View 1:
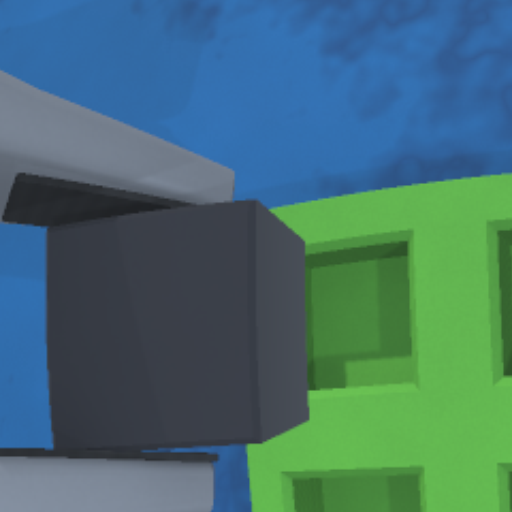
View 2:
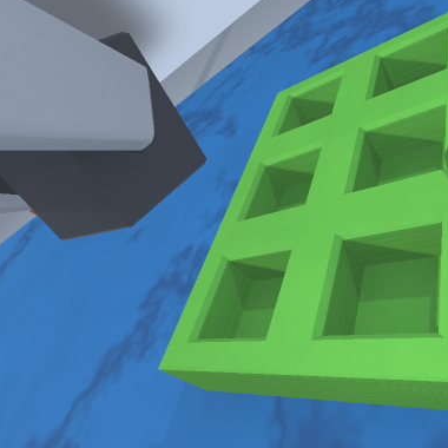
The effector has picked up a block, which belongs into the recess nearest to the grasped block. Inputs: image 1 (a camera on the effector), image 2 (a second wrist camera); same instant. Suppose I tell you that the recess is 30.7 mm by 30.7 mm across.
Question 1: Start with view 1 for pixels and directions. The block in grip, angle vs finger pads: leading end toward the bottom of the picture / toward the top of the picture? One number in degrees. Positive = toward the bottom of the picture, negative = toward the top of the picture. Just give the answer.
-10
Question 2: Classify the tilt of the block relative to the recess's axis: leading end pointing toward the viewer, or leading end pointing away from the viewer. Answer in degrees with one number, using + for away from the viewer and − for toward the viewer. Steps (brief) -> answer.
If it were straight, the block would be seen about 34° from end-on
It's seen about 18° from end-on
Its back end leans 34 - 18 = 16° toward the viewer, so its leading end points away from the viewer
Answer: 16
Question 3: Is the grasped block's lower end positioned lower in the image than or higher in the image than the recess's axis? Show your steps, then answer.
Leading end at (222, 336), recess at (340, 316)
Gap along the axis ≈ 46.0 mm
Pushed straight in, it lands at (340, 349)
Its miss has a component of 31.9 px toward the bottom of the picture
Scale that way ≈ 4.64 px/mm
Offset = 31.9 / 4.64 = 6.9 mm
Answer: Lower
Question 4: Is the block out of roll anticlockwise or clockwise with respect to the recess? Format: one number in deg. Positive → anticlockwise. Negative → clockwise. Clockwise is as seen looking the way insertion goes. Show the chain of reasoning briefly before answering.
Across its leading end, its midline runs from (221, 253) to (226, 419)
Matched to the recess, that would run from (218, 254) to (228, 419)
So it's rolled about 2° clockwise
Answer: -2
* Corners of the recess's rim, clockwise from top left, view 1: (277, 257), (405, 238), (410, 382), (282, 392)
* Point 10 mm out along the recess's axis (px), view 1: (320, 312)
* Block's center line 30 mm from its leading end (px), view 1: (148, 330)
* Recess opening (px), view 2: (240, 291)
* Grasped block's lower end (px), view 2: (137, 201)
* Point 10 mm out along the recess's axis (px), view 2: (220, 276)
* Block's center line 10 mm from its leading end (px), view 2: (110, 165)
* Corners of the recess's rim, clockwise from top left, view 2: (224, 258), (288, 246), (262, 334), (192, 336)
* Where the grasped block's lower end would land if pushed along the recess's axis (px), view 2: (256, 290)
